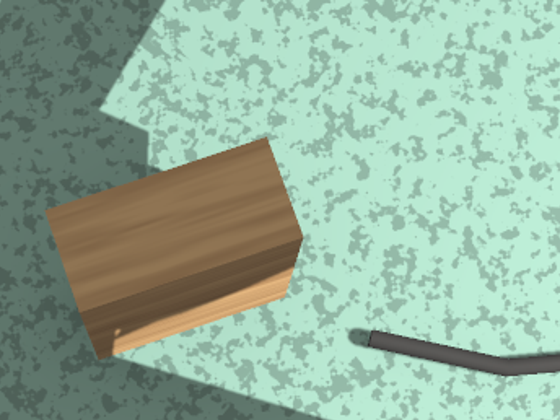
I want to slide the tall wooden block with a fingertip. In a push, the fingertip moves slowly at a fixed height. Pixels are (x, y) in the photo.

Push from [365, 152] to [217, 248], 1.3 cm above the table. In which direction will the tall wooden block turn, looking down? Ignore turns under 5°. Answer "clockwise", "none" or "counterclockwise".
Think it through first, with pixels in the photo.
In the photo, it goes mostly left.
The center of mass is at [175, 257]. Projected to the push's height, it's at [176, 275].
The push's line passes through the center of mass.
Pushing left, through the center of mass, slides it with almost no turn.
Answer: none
